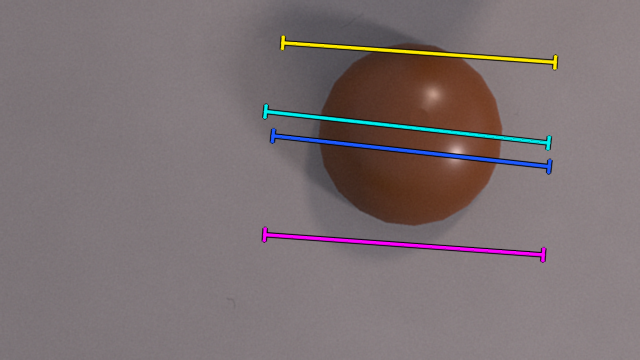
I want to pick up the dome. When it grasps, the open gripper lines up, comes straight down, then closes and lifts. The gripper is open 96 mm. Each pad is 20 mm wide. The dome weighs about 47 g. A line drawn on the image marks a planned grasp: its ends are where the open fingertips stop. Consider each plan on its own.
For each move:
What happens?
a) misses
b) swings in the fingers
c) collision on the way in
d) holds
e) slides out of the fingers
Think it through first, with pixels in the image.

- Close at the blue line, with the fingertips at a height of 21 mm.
Open fingertips: (273, 135) and (549, 166)
Way in: clear.
The fingers overlap it by 13 mm from their tips.
They meet a corner or a slope.
That's too steep for friction to hold.
Answer: e

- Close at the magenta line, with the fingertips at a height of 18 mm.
Open fingertips: (264, 234) and (543, 254)
Way in: clear.
Between the pads: nothing. They close 4 mm to the side of it.
Answer: a
